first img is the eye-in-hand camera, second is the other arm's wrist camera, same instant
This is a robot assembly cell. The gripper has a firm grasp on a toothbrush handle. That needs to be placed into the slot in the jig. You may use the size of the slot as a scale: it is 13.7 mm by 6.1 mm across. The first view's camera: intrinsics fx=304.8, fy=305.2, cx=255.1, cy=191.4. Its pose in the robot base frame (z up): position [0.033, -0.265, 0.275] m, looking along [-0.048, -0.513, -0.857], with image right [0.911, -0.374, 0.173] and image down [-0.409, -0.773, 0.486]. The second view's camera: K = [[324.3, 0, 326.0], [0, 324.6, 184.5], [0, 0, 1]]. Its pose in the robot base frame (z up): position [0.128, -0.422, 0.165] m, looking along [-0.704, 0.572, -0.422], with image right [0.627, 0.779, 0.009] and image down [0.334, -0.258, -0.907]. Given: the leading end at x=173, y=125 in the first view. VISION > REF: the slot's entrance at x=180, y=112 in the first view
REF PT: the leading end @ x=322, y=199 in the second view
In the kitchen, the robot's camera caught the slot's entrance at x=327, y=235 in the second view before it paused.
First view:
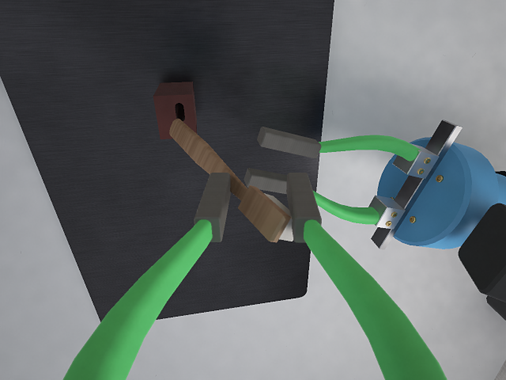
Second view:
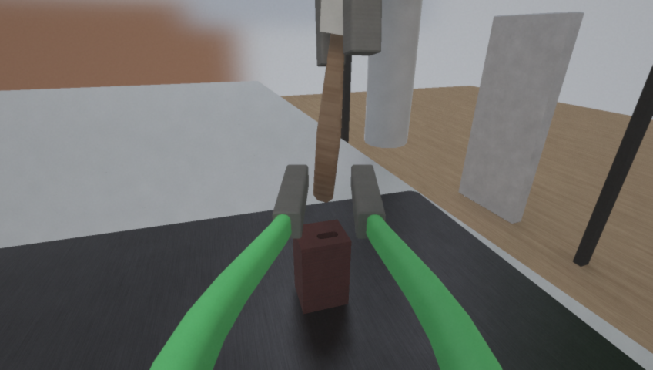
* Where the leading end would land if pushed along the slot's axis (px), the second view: x=322, y=232
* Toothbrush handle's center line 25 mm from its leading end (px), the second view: x=325, y=169

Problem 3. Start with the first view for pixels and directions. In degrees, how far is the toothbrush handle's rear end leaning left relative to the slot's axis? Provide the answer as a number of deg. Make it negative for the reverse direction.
-20
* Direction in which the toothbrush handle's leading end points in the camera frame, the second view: [-0.07, 0.70, 0.71]
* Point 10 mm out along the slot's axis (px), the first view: x=179, y=116
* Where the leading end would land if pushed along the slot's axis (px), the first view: x=175, y=115
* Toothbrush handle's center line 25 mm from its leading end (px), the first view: x=186, y=138
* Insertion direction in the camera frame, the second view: [-0.01, 0.91, 0.42]

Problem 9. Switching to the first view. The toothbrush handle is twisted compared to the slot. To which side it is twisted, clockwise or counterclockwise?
Clockwise

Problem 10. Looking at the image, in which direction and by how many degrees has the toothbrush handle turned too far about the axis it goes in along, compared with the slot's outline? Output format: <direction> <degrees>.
clockwise 31

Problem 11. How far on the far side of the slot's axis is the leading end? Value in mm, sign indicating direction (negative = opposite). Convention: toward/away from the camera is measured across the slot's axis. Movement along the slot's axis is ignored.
3

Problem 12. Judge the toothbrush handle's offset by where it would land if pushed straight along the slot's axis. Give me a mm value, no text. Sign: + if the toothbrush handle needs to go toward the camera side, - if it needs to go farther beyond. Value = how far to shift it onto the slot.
3

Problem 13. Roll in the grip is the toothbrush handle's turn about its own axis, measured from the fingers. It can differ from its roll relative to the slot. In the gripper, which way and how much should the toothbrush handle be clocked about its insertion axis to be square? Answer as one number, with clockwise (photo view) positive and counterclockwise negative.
-33°
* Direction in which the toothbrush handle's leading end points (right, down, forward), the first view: [-0.51, -0.46, 0.73]

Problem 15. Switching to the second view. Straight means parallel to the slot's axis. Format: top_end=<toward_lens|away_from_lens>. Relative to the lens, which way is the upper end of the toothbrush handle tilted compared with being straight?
top_end=toward_lens
